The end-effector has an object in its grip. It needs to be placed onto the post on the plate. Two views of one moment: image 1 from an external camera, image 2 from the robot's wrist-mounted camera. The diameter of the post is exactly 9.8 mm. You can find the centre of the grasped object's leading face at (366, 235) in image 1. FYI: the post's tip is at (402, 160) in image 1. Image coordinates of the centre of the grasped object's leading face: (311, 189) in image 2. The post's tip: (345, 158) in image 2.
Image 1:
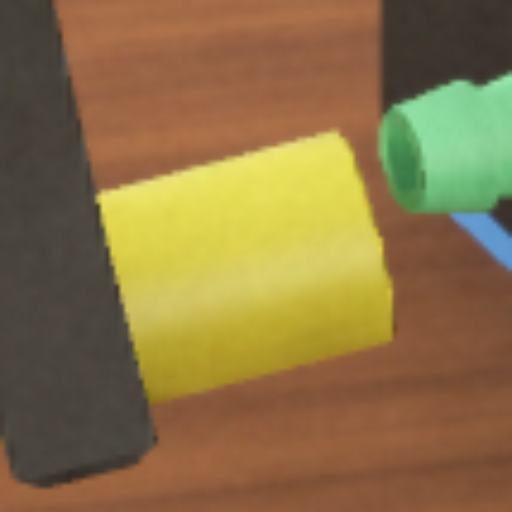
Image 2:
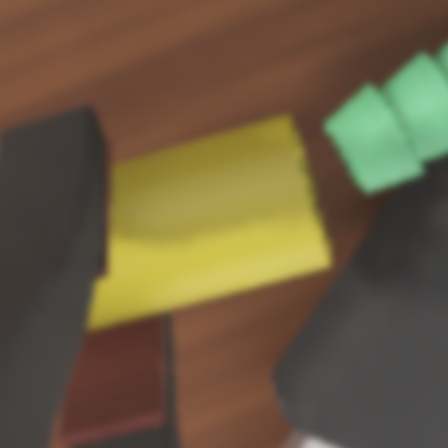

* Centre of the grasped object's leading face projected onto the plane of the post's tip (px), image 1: (420, 224)
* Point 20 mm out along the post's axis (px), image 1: (140, 213)
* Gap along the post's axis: 4 mm
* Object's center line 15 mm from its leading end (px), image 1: (162, 289)
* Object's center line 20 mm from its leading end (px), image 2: (120, 242)
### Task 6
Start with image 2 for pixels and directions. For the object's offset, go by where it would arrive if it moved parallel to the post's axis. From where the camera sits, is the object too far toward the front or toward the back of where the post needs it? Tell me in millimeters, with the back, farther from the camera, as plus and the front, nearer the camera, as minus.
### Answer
+5 mm
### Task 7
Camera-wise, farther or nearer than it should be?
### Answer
Farther
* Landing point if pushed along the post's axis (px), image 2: (348, 167)
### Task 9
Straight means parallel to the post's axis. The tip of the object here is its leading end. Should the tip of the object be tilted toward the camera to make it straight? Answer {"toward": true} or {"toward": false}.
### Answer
{"toward": false}
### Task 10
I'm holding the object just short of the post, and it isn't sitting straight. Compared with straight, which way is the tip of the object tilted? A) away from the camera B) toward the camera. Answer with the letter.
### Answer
B
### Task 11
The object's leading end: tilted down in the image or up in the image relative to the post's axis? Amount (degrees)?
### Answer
Down, 15 degrees
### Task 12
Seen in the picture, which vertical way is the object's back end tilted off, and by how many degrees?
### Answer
Up, 15°
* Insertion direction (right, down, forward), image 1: [0.95, -0.20, 0.22]
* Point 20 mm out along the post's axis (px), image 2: (166, 263)
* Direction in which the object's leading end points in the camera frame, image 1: [0.97, -0.26, -0.04]
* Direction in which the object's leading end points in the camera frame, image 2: [0.95, -0.26, -0.19]
